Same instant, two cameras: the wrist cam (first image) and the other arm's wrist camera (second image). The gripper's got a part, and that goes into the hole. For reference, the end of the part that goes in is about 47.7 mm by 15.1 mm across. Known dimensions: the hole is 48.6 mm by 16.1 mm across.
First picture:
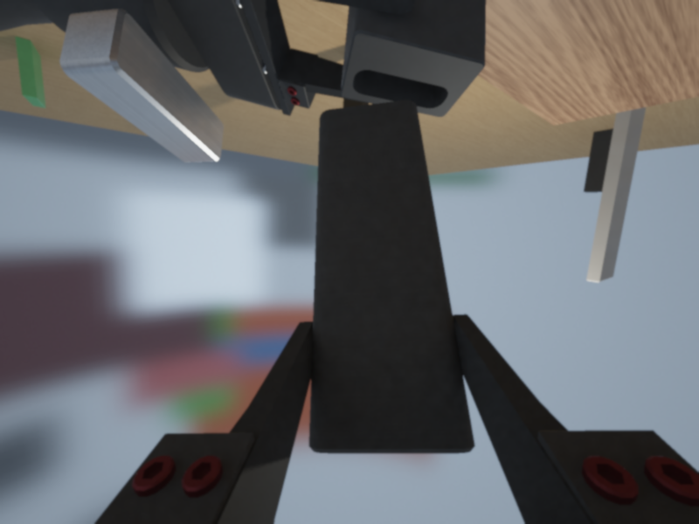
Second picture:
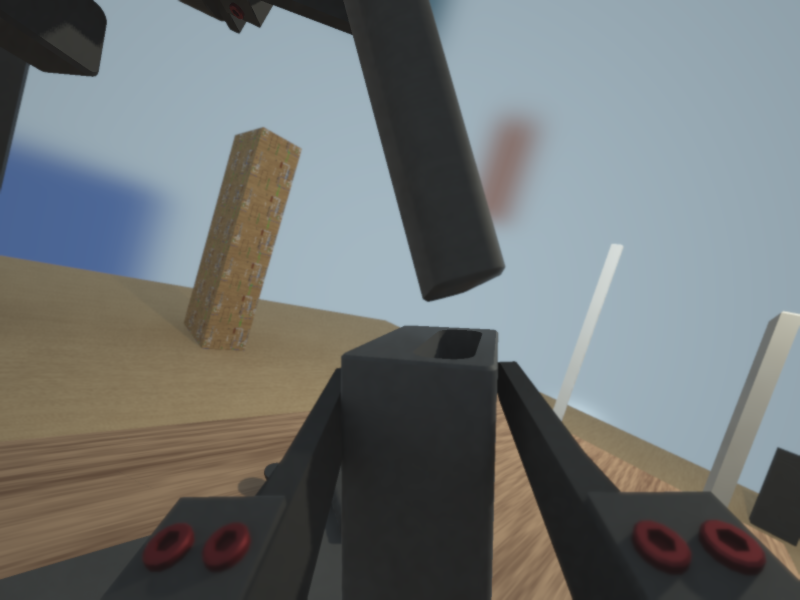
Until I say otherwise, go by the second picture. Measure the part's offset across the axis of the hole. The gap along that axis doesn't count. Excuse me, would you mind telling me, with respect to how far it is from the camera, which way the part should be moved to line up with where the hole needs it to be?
Farther from the camera
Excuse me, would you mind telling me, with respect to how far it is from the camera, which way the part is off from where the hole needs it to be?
Too near the camera
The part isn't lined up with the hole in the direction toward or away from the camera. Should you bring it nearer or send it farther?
Farther
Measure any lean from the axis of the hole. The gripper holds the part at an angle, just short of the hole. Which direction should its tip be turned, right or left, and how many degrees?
Left, 16 degrees
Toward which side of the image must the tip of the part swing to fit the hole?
Left
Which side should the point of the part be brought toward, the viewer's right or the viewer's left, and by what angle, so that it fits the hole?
The viewer's left, 16°
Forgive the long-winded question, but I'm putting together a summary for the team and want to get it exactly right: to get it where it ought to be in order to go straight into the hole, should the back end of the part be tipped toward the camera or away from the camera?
Toward
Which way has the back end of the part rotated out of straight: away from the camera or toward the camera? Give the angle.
Away from the camera, 5°
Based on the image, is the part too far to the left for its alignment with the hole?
No
